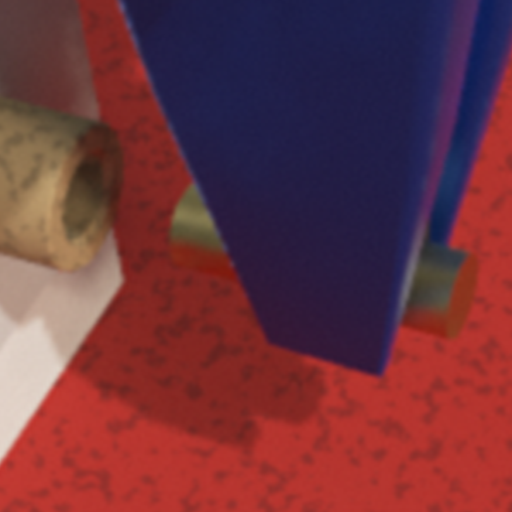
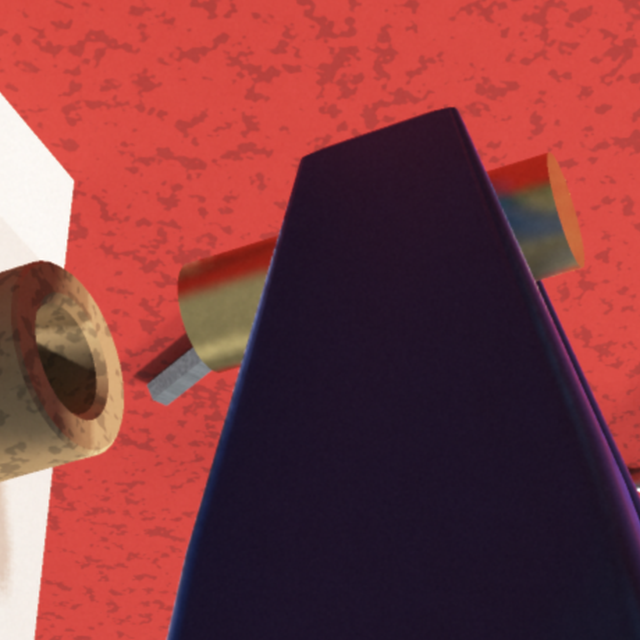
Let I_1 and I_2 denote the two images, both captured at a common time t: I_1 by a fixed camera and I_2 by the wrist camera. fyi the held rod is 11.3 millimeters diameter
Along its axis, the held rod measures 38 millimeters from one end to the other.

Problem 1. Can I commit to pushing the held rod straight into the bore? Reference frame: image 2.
Yes. It's lined up and straight, so slide it straight in.
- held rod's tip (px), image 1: [189, 224]
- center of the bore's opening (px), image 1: [88, 198]
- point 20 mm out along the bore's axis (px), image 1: [226, 234]
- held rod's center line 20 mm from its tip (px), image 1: [331, 261]
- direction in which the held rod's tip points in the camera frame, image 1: [-0.93, -0.25, 0.28]
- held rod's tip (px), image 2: [205, 317]
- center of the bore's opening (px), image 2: [73, 356]
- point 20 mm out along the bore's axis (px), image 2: [253, 302]
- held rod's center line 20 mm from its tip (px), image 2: [392, 261]
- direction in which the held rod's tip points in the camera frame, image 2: [-0.94, 0.26, 0.20]
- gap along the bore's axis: 14.8 mm
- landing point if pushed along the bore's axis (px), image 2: [73, 357]
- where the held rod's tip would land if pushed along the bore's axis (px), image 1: [88, 197]
